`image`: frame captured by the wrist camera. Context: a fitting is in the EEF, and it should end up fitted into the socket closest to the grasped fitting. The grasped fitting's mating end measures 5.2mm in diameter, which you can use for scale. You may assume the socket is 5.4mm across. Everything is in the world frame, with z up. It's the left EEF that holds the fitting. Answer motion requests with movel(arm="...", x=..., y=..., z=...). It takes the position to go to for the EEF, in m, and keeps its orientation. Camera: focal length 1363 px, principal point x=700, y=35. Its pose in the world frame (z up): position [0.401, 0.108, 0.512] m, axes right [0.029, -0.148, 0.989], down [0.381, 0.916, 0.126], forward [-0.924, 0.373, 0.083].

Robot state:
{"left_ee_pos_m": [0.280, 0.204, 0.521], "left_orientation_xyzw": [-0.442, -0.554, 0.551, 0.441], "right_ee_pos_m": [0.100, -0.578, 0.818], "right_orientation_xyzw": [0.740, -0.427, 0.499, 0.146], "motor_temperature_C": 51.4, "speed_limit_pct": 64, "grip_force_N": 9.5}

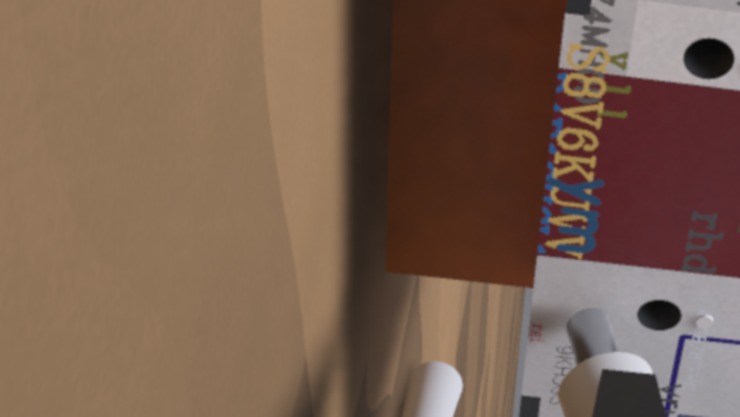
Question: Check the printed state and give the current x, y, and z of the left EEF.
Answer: [0.280, 0.204, 0.521]

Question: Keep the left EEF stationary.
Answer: movel(arm="left", x=0.280, y=0.204, z=0.521)
